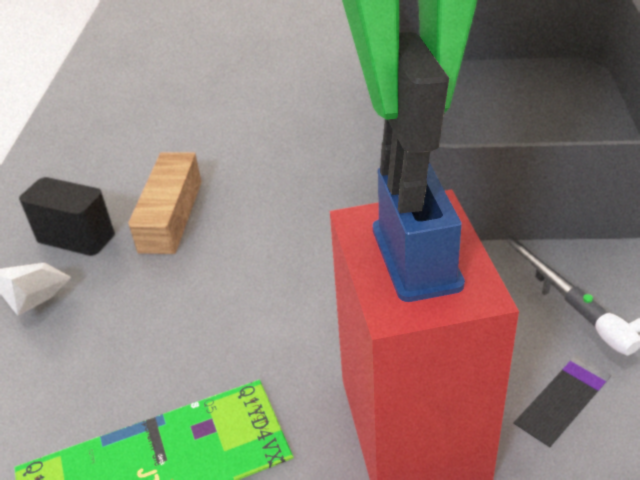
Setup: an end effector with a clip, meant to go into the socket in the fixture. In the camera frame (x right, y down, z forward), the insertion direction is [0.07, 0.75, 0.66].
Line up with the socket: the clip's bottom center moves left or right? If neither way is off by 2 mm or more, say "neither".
right
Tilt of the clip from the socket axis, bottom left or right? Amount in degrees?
5° left
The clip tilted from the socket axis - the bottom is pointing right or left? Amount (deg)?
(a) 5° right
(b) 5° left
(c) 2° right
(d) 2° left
b
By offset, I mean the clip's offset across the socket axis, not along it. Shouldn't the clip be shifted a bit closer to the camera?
Yes
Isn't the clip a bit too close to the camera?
No
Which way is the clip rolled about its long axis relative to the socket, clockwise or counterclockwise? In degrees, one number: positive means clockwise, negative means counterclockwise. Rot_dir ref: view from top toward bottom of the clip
-1
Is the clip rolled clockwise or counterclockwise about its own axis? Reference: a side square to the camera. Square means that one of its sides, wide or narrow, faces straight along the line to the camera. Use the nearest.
counterclockwise
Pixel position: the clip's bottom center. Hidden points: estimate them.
(400, 190)
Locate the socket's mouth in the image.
(417, 193)
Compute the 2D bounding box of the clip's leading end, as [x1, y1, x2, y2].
[379, 169, 422, 213]
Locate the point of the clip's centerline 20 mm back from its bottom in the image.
(407, 128)
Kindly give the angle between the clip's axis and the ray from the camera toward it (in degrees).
54
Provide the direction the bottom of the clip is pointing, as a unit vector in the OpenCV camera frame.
[-0.02, 0.76, 0.65]
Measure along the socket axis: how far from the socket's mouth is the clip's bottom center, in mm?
0.5 mm
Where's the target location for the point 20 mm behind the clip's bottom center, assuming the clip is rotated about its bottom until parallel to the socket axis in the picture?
(400, 129)
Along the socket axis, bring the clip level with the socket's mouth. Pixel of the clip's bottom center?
(400, 191)
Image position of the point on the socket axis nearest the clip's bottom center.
(417, 192)
